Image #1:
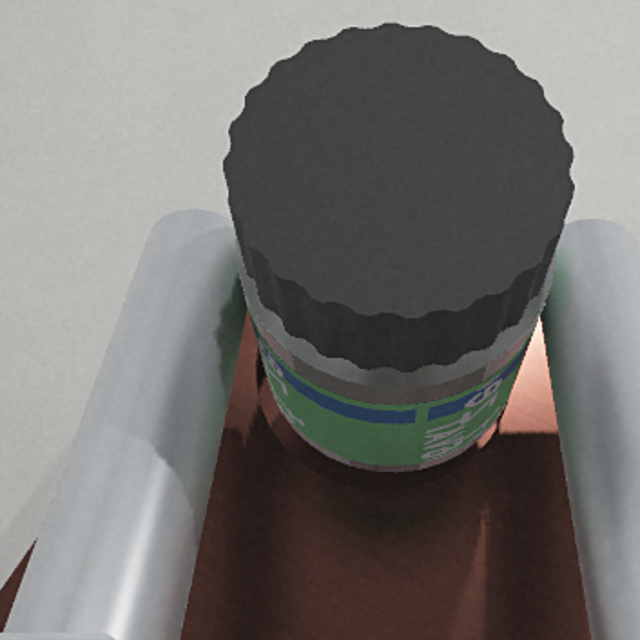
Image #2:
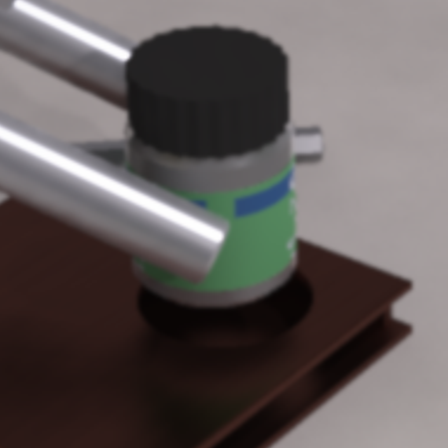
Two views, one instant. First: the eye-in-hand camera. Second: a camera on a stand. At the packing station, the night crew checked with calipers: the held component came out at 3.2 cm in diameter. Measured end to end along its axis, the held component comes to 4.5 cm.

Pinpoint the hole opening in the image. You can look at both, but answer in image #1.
(384, 363)
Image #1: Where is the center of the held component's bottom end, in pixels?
(392, 355)
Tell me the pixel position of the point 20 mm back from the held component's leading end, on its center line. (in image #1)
(395, 287)
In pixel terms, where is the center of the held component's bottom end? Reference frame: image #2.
(214, 267)
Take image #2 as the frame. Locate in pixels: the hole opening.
(225, 297)
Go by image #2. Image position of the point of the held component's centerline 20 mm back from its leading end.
(211, 180)
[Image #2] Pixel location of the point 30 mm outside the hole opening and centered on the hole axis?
(221, 165)
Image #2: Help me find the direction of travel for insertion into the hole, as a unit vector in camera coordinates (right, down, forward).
[-0.03, 0.84, 0.55]
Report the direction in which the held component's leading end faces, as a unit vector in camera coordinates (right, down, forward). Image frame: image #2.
[-0.03, 0.83, 0.56]
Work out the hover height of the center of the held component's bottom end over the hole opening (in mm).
7.4 mm
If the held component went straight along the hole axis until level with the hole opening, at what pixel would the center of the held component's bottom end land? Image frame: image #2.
(215, 299)
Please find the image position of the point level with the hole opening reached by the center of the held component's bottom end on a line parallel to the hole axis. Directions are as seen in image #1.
(391, 375)
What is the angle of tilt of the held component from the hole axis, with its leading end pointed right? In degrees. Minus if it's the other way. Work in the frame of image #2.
0
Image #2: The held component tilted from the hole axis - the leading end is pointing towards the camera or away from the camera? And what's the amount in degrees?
away, 1 degree
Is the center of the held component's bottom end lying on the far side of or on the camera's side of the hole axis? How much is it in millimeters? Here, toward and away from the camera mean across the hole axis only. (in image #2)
camera's side, 0.6 mm
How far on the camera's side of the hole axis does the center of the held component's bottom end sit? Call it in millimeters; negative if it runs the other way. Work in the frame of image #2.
0.6
